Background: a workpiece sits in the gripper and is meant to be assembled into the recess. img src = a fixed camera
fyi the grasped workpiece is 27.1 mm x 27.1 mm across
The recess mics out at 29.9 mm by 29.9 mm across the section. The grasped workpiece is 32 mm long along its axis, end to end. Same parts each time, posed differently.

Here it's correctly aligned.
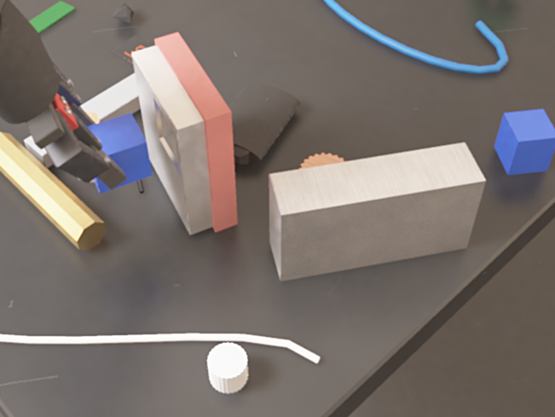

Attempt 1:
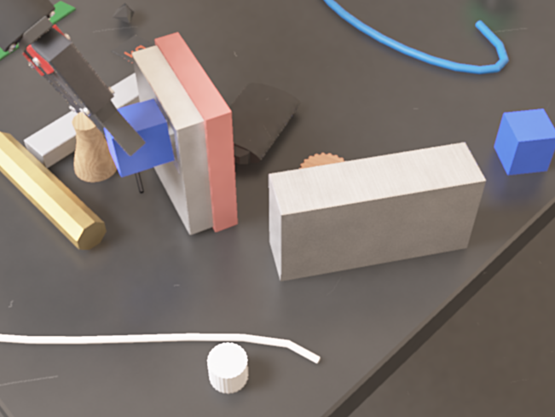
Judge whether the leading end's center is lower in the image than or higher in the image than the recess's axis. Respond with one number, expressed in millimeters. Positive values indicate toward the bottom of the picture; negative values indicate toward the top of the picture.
-4.1

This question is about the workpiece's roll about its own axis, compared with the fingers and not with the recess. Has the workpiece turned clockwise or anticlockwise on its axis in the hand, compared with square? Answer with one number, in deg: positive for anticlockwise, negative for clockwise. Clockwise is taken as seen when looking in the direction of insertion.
-29

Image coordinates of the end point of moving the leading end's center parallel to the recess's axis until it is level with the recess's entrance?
[165, 128]

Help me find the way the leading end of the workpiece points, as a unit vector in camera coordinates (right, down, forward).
[0.92, -0.30, 0.24]

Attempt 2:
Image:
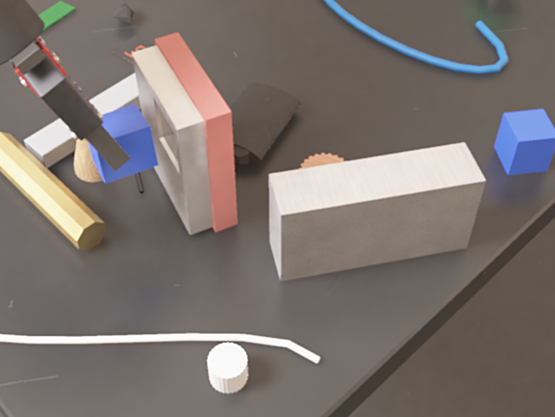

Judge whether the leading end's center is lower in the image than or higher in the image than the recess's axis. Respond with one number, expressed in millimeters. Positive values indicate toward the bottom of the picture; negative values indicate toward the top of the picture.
-4.4

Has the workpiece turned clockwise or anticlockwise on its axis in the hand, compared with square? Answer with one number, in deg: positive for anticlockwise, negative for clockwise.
-13

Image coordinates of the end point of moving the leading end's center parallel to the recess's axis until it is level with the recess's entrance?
[165, 128]

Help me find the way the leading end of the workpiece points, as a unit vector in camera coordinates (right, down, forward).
[0.90, -0.32, 0.28]

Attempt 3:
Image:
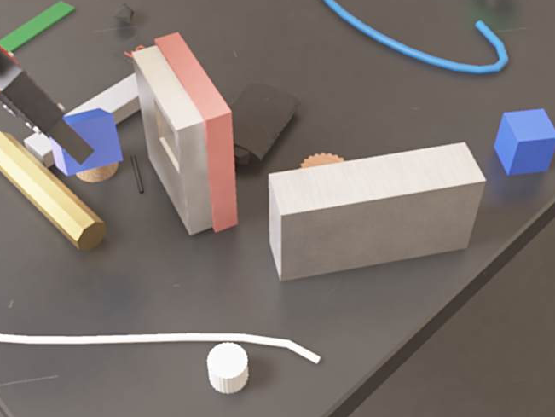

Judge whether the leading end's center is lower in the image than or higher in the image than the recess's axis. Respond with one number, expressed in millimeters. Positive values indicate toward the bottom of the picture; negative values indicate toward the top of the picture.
-11.3

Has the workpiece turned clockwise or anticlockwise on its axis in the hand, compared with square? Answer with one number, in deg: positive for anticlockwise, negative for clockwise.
3

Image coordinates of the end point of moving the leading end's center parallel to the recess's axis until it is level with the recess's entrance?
[160, 117]

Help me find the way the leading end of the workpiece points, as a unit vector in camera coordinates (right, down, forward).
[0.88, -0.27, 0.39]

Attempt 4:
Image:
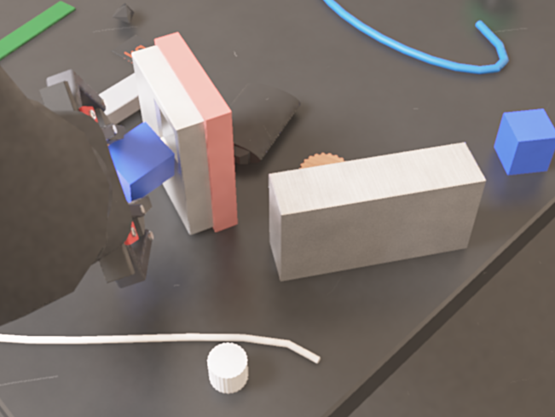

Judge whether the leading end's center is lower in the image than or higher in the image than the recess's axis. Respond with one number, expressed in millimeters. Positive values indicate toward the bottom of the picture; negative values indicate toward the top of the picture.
6.0

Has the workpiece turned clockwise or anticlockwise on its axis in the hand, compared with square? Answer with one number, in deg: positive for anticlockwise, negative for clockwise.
27

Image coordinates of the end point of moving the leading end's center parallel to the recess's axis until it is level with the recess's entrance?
[168, 146]

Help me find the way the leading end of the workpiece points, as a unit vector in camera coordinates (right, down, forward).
[0.75, -0.54, 0.38]

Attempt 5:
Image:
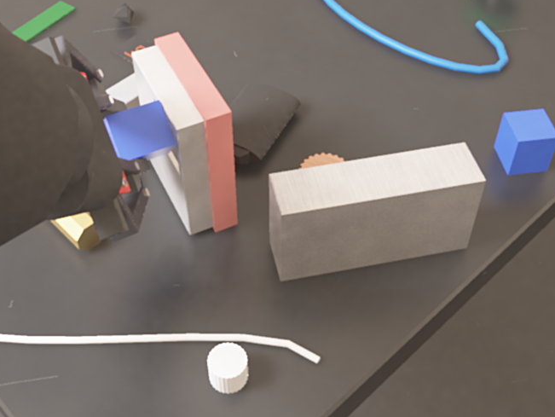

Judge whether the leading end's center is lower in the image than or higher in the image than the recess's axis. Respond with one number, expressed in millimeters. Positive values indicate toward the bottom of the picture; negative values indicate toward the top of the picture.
-5.3

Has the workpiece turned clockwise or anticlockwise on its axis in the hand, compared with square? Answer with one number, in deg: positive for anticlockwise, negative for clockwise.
2

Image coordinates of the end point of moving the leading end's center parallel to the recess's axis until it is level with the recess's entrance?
[165, 126]

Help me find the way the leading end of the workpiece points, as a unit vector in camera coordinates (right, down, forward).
[0.90, -0.32, 0.28]

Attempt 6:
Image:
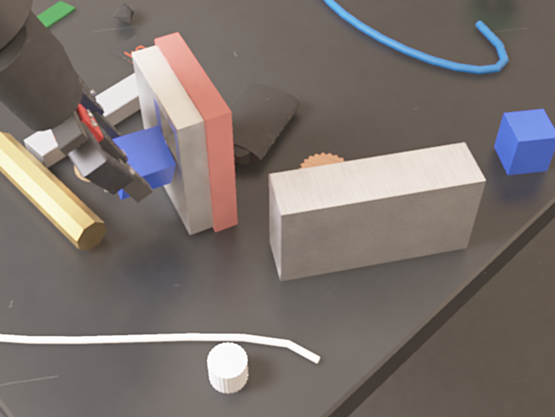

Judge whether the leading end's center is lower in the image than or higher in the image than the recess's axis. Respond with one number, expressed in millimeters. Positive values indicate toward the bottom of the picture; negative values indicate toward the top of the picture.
10.2

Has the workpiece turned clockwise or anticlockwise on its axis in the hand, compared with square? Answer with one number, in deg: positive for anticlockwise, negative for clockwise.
-26

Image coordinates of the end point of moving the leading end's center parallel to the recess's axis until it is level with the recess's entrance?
[169, 153]

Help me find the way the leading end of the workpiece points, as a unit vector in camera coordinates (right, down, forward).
[0.89, -0.31, 0.33]

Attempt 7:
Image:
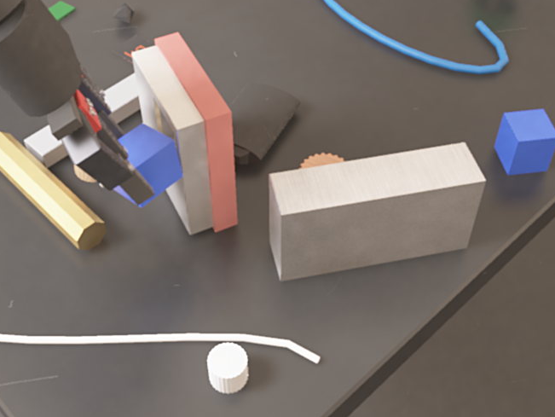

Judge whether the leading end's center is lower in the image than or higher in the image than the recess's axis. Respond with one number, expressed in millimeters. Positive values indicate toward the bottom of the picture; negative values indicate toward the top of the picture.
6.9

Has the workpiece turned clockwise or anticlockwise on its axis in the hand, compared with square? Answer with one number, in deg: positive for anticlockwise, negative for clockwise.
-1

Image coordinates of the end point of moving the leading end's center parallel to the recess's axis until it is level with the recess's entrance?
[172, 146]

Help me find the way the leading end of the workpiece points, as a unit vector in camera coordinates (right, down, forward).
[0.69, -0.54, 0.49]
